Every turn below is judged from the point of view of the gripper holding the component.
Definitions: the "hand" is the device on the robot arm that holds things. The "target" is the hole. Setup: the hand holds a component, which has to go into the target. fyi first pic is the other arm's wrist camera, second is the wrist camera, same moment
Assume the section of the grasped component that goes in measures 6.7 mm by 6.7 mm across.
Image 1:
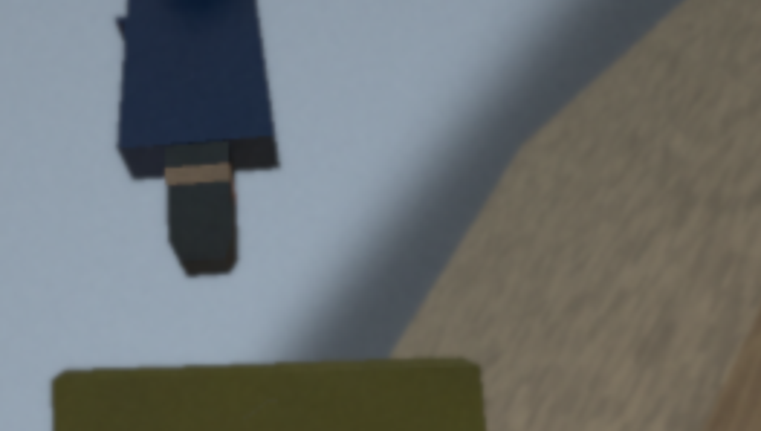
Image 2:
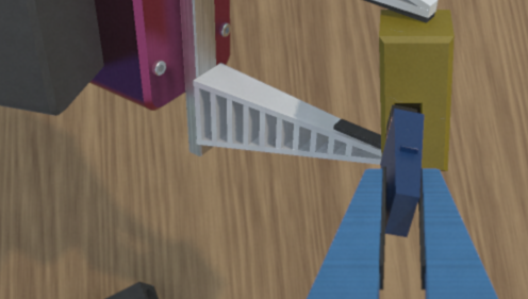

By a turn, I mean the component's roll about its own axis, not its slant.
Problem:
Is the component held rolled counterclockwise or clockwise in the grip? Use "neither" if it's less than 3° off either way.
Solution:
Clockwise
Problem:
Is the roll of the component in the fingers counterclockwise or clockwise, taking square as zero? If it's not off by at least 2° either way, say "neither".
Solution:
Clockwise
